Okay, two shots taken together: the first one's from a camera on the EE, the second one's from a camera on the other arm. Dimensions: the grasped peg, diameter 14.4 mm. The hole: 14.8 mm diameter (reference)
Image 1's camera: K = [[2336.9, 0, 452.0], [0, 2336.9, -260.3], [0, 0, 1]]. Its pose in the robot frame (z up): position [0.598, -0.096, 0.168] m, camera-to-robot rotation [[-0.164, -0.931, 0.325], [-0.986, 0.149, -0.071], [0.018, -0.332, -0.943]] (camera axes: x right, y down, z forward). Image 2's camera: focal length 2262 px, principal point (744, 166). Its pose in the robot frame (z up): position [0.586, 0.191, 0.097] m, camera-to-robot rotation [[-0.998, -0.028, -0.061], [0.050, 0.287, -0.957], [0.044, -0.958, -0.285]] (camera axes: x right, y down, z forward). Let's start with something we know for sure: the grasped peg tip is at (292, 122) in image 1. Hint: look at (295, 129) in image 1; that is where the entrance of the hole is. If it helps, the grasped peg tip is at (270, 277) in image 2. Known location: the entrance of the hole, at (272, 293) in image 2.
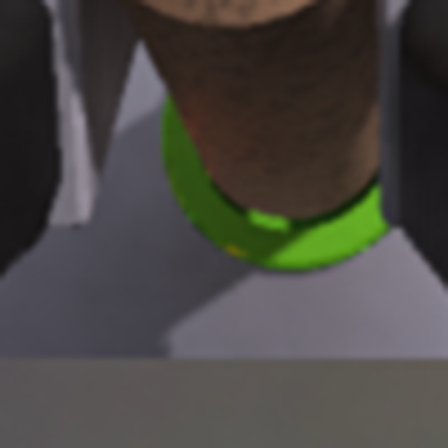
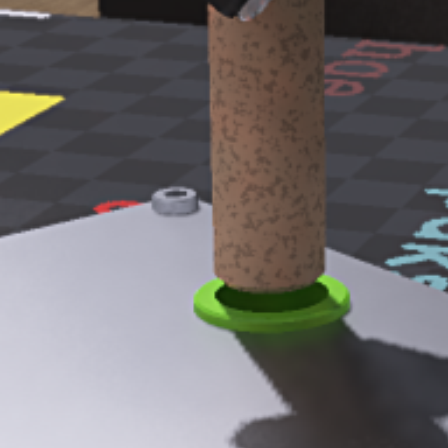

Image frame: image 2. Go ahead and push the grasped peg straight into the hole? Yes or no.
Yes. It's lined up and straight, so guide it straight in.
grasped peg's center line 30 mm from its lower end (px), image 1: (271, 36)
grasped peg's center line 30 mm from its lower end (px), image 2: (267, 55)
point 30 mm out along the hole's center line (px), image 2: (268, 72)
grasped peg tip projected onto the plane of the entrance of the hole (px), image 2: (270, 293)
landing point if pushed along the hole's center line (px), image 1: (294, 127)
